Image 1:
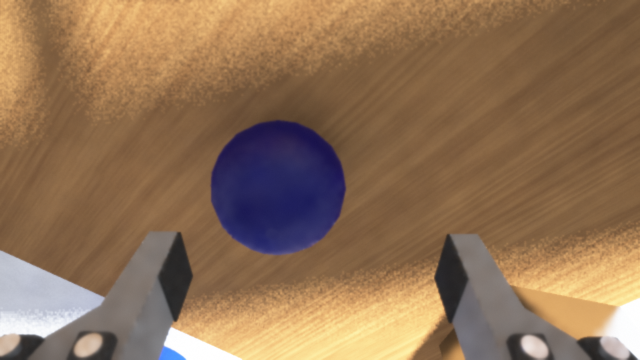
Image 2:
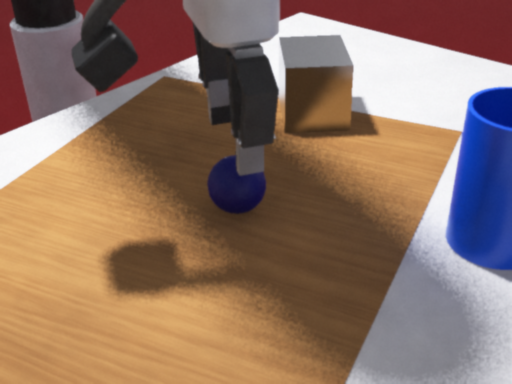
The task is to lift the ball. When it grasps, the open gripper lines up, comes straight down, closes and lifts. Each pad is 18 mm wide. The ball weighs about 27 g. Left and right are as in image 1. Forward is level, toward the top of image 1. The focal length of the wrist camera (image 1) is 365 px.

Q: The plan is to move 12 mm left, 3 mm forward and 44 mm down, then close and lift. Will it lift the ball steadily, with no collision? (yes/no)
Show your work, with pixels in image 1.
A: Open fingertips: [189, 160] and [378, 162]
Their height above the table: 5 mm
Way in: clear.
The fingers overlap it by 39 mm from their tips.
Width at the pads: 43 mm
Once gripped, the pads press on it about 5° from head-on.
Weight: about 27 g
Center of mass: [279, 187], 1 mm horizontally from the middle of where it's gripped
The pads can hold that.
Answer: yes

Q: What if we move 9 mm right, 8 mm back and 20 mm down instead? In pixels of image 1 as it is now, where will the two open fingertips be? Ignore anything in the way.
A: [235, 227] and [444, 229]

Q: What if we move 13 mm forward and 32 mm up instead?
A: [121, 336] and [500, 337]

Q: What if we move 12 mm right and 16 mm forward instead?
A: [221, 211] and [497, 214]
